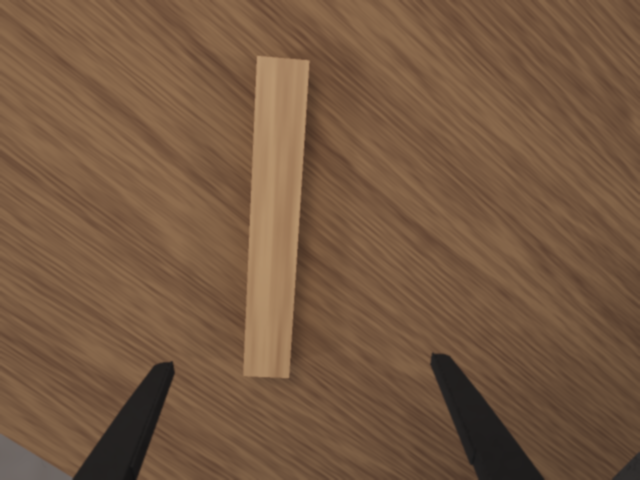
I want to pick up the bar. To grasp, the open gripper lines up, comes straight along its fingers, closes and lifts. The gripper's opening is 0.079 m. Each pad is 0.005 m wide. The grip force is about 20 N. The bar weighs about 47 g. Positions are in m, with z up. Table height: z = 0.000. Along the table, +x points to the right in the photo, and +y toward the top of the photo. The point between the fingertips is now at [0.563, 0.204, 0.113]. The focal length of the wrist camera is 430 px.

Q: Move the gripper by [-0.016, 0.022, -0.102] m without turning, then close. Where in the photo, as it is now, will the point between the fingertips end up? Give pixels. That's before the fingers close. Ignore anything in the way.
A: [271, 234]

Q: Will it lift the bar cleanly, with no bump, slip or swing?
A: Yes.

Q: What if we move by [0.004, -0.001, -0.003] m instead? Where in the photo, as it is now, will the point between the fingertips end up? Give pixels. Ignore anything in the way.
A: [315, 360]

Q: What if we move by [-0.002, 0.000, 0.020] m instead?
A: [296, 397]

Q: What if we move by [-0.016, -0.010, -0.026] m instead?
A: [259, 354]
